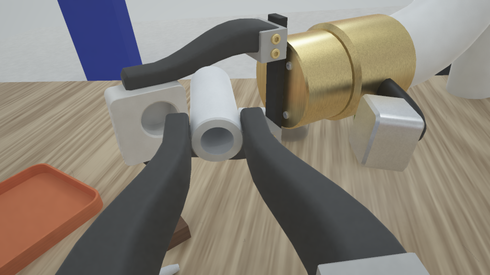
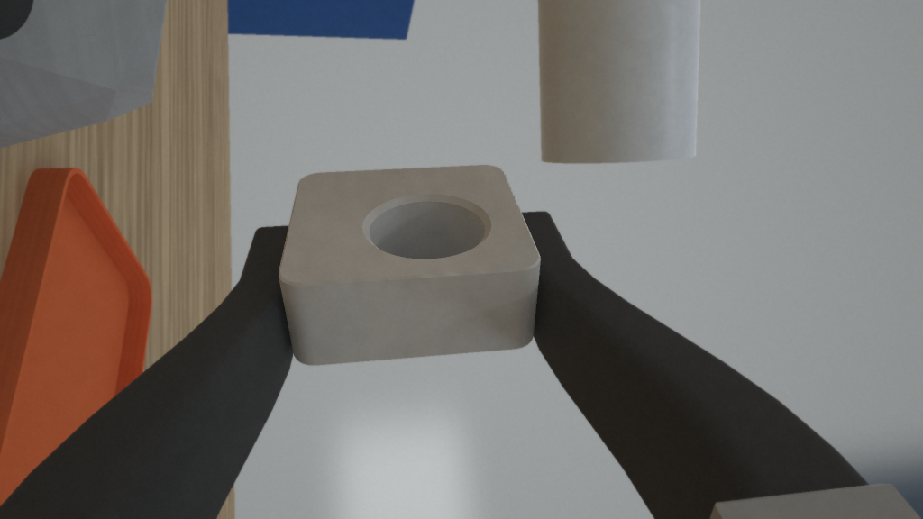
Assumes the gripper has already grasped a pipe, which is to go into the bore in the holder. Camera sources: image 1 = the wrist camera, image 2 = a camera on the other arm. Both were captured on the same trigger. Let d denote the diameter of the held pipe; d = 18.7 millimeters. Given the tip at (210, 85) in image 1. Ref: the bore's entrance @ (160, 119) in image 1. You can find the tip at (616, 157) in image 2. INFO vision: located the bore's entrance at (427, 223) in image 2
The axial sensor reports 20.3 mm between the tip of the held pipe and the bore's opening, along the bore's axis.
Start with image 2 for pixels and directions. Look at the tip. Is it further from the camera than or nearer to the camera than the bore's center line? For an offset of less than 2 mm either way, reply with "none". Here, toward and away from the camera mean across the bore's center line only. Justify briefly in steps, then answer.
Image 2: tip at (616, 157), bore at (427, 223)
Image 1: tip at (210, 85), bore at (160, 119)
Let g be the gap along the axis, d the offset away from image 2's camera, and s the offset to the right in image 2
s ≈ 26.6 mm
In image 2 it looks 7.7 mm out along the axis: 0.86 g + 0.5 d - 0.08 s = 7.7
In image 1 it looks 27.7 mm across the axis (right is positive): -0.84 d + 0.54 s = 27.7
Solving: g = 20.7 mm, d = -15.9 mm
Answer: nearer

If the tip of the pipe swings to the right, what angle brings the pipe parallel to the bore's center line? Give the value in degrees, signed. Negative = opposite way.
-5

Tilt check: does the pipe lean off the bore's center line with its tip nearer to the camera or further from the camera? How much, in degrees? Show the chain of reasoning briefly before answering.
If it were straight, the pipe would be seen about 67° from end-on
It's seen about 87° from end-on
Its back end leans 87 - 67 = 20° further from the camera, so its tip points nearer to the camera
Answer: nearer, 20°
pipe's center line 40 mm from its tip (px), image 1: (216, 131)
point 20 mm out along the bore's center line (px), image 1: (173, 138)
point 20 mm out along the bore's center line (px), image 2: (424, 109)
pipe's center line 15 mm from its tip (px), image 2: (616, 32)
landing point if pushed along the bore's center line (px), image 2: (595, 287)
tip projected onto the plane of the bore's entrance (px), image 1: (194, 71)
